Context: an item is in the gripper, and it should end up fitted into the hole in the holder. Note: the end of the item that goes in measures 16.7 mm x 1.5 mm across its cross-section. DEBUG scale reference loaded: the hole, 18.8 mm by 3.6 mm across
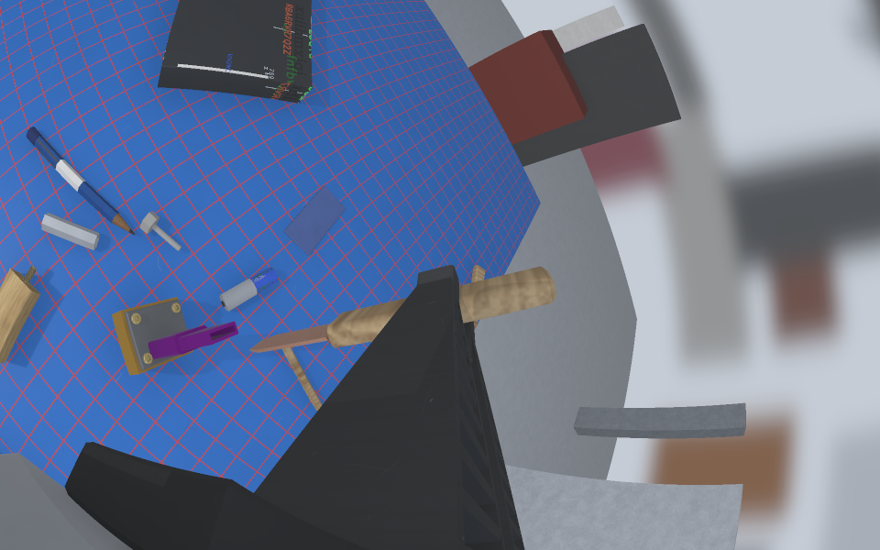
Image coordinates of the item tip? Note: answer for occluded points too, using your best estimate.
[255, 345]
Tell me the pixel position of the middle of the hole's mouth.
[223, 332]
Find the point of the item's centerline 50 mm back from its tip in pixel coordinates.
[344, 328]
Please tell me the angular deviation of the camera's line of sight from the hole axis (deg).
41.1°
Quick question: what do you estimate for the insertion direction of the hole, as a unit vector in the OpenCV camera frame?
[-0.95, 0.23, 0.20]
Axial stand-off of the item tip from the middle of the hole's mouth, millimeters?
25.7 mm
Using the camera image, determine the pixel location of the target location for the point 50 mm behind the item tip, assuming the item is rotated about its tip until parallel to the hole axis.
[344, 328]
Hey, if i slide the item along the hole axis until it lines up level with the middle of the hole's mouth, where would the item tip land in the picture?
[222, 351]
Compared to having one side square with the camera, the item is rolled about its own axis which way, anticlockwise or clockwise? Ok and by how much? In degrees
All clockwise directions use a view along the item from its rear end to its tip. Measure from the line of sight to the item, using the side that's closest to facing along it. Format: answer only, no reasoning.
Anticlockwise, 18.1°
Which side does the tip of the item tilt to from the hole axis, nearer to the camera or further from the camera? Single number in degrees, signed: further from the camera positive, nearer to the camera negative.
0.0
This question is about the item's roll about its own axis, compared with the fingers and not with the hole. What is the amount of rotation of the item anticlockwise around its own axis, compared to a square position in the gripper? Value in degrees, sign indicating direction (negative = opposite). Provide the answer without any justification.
-21.4
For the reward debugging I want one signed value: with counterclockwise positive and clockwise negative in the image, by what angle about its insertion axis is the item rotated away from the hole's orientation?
8.1°
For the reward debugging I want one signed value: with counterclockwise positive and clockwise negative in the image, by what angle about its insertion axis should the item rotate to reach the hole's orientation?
-8.1°
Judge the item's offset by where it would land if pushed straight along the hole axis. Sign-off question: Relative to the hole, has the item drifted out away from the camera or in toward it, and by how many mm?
In toward the camera, 3.5 mm
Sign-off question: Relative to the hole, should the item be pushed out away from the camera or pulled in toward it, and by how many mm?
Out away from the camera, 3.5 mm
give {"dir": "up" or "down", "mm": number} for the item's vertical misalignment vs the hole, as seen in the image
{"dir": "down", "mm": 9.4}
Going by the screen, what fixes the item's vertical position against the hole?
Bring it higher
